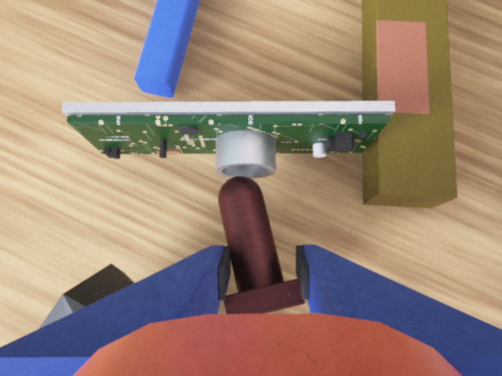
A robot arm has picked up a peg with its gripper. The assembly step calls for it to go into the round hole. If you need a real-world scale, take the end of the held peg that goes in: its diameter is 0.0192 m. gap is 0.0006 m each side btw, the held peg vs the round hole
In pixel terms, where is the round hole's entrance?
[245, 171]

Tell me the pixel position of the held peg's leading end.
[235, 177]

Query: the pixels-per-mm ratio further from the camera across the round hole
0.6

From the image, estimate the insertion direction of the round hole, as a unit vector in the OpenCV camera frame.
[-0.01, -0.98, 0.22]

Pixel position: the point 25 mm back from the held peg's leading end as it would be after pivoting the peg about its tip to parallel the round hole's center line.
[235, 236]

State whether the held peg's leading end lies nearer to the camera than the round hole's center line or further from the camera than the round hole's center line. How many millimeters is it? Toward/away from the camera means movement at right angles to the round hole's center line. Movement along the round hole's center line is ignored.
1.6 mm further

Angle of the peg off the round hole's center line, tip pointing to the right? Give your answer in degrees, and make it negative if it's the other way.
-13

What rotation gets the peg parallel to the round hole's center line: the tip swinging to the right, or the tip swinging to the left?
Right

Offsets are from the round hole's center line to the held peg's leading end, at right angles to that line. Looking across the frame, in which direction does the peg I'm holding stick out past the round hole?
To the left.

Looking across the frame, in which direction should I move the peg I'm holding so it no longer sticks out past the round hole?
To the right.

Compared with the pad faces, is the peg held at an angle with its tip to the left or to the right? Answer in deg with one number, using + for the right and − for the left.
-13
